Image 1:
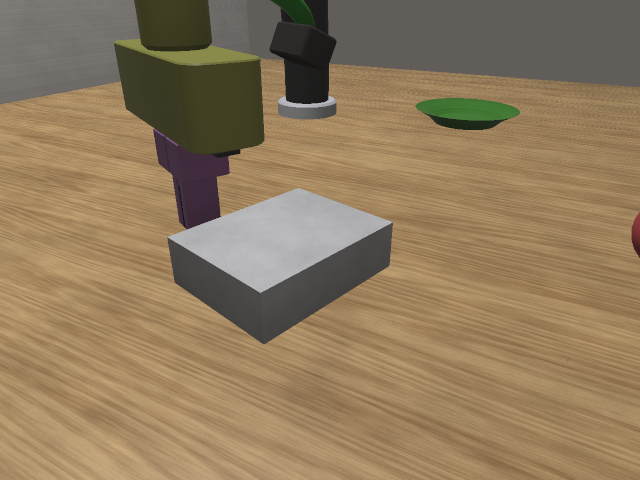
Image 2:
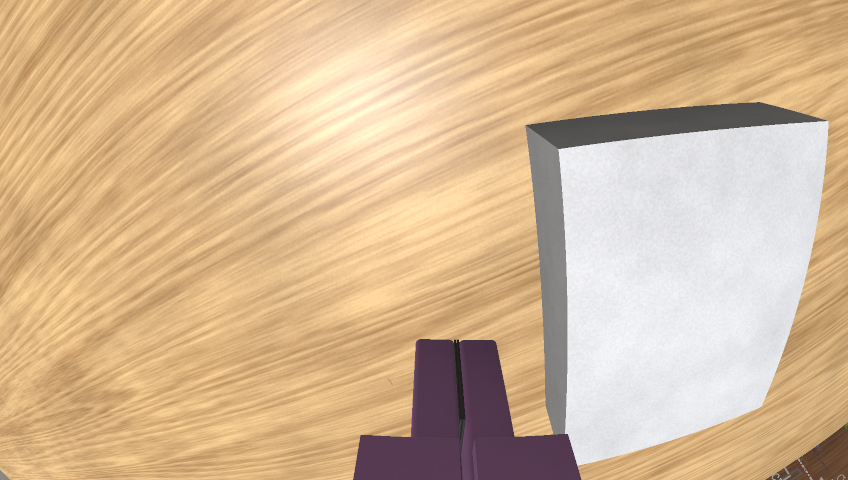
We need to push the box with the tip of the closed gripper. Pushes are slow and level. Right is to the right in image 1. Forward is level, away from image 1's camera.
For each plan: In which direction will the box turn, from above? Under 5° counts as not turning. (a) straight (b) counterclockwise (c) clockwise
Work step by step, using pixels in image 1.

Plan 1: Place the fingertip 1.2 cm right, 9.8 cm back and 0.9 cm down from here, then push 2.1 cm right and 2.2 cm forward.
Center of mass: (284, 252)
Path: (185, 312) to (229, 290)
Looking along the push, its line passes 0.1 cm left of the center of mass.
That leaves almost no lever to turn it.
Answer: a
